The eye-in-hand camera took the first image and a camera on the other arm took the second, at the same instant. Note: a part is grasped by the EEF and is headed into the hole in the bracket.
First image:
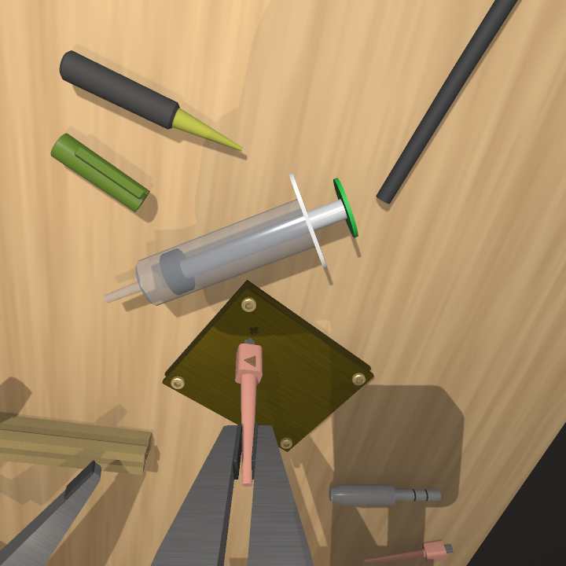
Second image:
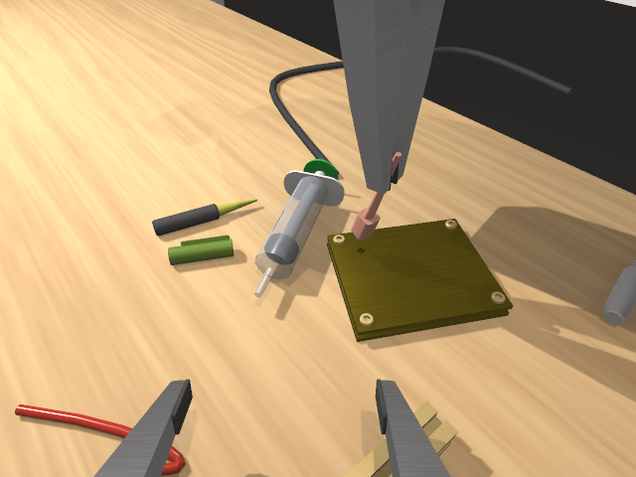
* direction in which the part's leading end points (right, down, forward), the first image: [-0.05, -0.66, 0.75]
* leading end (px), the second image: [358, 237]
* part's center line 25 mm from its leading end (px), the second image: [372, 207]
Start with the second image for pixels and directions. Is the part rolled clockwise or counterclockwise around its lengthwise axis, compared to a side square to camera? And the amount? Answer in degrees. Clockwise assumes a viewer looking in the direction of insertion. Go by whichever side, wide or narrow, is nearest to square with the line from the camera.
Hard to tell from this view: somewhere between 62 degrees clockwise and 18 degrees clockwise. I'd look again from closer, or from another side.
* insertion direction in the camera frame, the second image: [-0.01, 0.71, 0.70]
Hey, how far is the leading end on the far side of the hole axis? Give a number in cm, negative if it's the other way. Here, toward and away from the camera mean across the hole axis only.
-0.08
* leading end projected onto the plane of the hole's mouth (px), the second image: [357, 251]
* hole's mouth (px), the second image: [361, 250]
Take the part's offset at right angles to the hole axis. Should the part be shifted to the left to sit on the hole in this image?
No
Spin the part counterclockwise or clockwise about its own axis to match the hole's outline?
clockwise
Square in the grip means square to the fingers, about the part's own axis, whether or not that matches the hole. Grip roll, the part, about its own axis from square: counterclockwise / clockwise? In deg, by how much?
Unclear from this view: probably between 27 degrees clockwise and 2 degrees counterclockwise. A closer look or another angle would help.
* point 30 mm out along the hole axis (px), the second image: [366, 208]
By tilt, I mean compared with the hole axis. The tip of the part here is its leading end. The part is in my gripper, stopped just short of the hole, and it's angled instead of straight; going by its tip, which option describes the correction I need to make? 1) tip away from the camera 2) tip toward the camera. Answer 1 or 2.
2
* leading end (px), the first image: [249, 341]
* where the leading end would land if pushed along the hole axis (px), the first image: [249, 327]
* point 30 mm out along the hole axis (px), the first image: [253, 374]
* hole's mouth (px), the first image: [253, 330]
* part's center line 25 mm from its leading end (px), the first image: [248, 391]
